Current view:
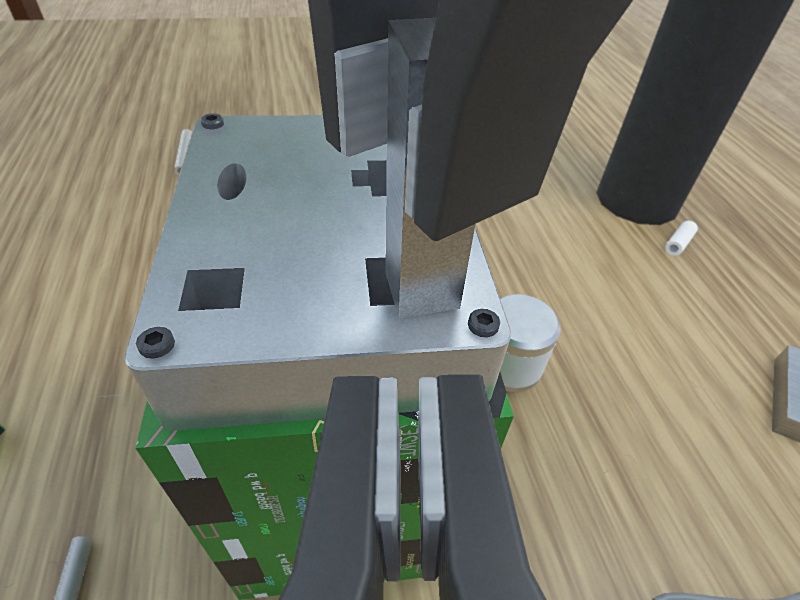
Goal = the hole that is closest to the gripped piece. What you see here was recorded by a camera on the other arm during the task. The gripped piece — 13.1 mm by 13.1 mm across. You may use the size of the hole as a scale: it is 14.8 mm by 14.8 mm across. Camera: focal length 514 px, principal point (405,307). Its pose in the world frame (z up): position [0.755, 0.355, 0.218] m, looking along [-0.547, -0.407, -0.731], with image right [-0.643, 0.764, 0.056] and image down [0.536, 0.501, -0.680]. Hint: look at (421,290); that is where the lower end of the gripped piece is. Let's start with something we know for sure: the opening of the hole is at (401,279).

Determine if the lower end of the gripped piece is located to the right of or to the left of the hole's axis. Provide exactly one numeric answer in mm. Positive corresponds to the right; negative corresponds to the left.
4.6
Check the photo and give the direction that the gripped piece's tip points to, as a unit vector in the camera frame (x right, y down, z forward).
[-0.04, 0.65, 0.76]
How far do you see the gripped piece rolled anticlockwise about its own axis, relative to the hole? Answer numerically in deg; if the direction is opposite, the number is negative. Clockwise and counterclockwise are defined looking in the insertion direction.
6
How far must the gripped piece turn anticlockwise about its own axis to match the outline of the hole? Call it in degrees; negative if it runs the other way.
-6
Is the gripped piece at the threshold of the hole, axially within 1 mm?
yes
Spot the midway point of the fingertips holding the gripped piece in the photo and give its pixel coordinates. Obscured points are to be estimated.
(427,164)
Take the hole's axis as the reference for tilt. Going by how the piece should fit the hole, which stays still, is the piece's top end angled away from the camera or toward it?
The top end is angled 2 degrees toward the camera.
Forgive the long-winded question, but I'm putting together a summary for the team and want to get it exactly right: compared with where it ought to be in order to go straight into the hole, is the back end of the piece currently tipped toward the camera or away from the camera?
Toward
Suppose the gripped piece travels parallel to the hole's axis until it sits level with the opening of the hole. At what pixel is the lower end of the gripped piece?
(421,292)
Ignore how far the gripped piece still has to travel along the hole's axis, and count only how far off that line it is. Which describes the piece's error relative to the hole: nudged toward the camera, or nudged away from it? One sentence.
It's nudged toward the camera.
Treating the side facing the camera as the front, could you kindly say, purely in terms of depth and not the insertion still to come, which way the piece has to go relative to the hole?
Toward the back
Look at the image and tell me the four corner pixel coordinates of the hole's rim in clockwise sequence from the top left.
(365,258), (429,255), (440,302), (370,306)
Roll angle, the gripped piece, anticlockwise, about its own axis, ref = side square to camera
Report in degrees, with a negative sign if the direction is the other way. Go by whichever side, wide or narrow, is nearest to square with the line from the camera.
18
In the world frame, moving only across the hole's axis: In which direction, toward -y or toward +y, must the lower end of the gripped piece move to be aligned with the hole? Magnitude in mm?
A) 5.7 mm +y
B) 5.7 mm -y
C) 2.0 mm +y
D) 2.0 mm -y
B
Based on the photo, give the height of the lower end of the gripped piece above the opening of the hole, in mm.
0.6 mm
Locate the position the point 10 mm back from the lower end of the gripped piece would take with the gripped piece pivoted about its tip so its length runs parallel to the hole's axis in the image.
(425,254)
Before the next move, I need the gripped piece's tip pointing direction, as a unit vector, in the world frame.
[-0.04, -0.01, -1.00]
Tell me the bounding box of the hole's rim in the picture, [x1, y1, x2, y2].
[365, 255, 440, 306]
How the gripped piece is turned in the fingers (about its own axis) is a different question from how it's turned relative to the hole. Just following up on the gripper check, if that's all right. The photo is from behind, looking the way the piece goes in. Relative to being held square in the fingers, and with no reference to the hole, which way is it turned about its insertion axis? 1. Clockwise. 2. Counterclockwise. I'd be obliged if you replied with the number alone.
1
